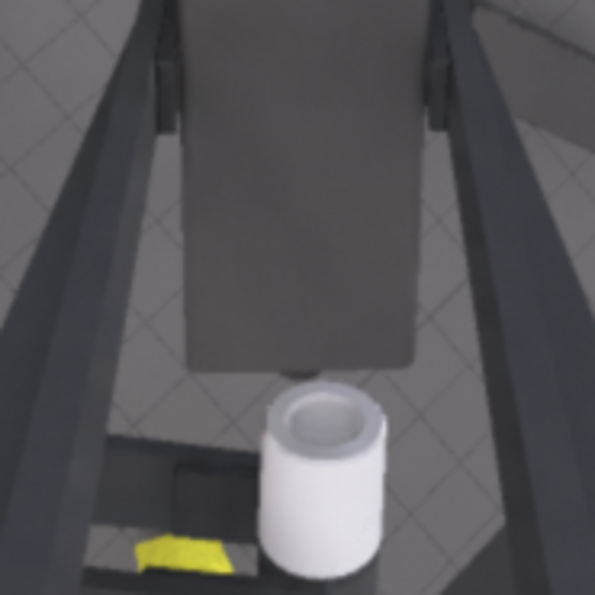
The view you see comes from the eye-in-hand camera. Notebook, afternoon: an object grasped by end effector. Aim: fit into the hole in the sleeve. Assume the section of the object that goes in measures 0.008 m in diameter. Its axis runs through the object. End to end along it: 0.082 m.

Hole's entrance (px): (324, 419)
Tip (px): (300, 356)
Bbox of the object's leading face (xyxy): [272, 332, 329, 382]
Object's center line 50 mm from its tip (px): (304, 34)
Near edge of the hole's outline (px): (324, 443)
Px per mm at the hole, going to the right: 7.6
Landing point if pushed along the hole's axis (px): (298, 408)
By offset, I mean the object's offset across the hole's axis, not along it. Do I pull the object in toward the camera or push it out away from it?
Pull it in toward the camera, 2 mm.
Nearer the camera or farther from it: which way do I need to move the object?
Nearer the camera.
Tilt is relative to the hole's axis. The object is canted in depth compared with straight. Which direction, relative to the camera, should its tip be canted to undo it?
Toward the camera
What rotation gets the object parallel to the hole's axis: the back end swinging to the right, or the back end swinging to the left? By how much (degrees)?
Right, 1.3°
